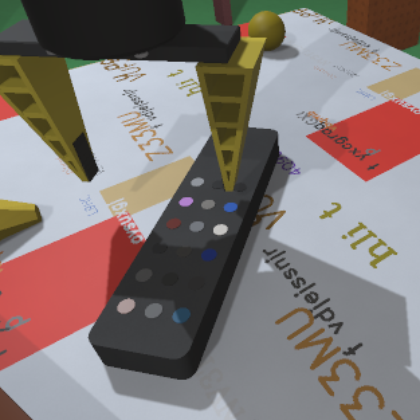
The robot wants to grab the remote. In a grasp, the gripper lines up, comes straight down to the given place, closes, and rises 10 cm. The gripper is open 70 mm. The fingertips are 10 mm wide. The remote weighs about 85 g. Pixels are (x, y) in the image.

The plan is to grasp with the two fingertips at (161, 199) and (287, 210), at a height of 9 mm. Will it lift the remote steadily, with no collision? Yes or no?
Yes
